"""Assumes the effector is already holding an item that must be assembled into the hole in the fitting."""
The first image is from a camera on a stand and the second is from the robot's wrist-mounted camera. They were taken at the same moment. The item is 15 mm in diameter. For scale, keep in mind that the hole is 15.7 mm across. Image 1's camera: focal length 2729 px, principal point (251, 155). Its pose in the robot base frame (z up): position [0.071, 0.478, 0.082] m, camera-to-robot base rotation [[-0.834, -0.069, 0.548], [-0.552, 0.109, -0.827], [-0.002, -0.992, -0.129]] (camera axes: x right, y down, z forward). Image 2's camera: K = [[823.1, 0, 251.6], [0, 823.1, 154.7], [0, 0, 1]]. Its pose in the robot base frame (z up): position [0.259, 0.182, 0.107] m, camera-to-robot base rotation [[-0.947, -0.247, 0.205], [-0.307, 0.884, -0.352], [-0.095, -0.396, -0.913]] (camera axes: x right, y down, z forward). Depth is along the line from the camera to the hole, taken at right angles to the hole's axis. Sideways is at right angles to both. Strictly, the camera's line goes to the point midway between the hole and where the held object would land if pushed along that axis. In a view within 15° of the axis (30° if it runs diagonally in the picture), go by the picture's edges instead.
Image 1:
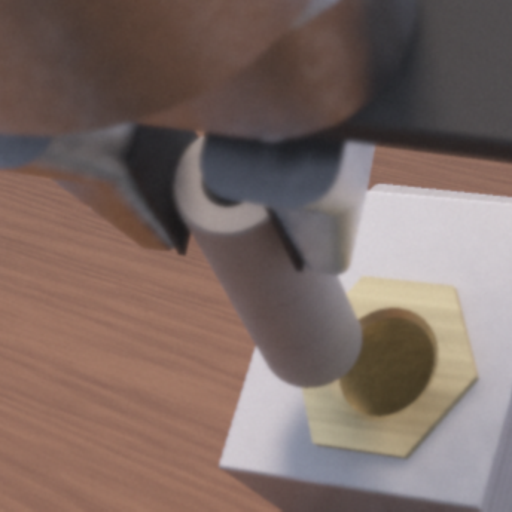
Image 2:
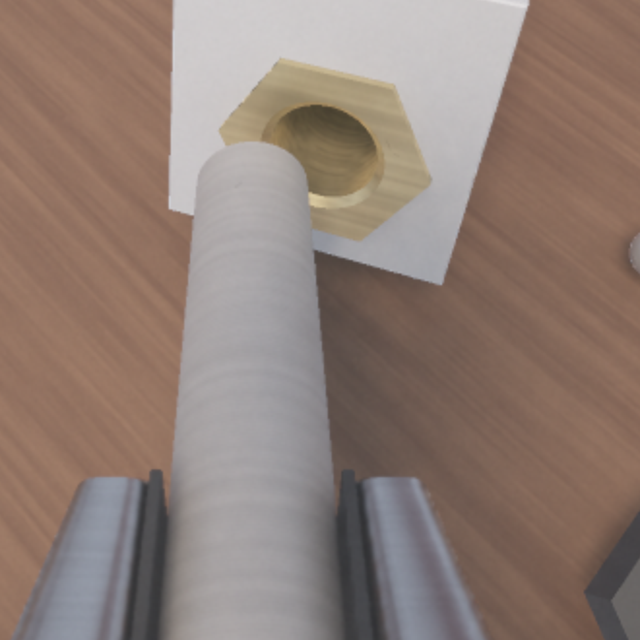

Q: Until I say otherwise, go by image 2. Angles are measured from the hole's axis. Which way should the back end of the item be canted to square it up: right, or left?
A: It should be canted left.
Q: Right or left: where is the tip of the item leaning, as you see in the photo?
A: left
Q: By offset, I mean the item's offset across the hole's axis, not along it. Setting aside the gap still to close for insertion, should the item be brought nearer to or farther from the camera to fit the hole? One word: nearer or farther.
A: nearer
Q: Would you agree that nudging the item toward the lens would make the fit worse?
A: No
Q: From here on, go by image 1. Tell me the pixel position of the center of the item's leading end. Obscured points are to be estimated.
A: (311, 339)
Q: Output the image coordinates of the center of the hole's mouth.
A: (382, 363)
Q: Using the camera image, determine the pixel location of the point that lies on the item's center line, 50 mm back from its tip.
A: (246, 213)
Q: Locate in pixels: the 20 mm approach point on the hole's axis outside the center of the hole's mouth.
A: (321, 312)
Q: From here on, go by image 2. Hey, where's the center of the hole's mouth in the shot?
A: (321, 157)
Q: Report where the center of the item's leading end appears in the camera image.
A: (252, 186)
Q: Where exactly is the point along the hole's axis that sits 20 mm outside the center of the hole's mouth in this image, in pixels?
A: (281, 247)
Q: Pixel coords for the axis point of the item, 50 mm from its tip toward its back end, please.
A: (252, 549)
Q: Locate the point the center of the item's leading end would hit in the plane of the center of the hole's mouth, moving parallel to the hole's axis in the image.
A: (272, 148)
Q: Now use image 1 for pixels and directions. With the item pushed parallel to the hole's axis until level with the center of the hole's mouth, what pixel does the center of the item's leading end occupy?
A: (340, 363)
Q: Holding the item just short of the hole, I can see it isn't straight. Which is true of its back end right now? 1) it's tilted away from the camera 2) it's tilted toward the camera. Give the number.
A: 2
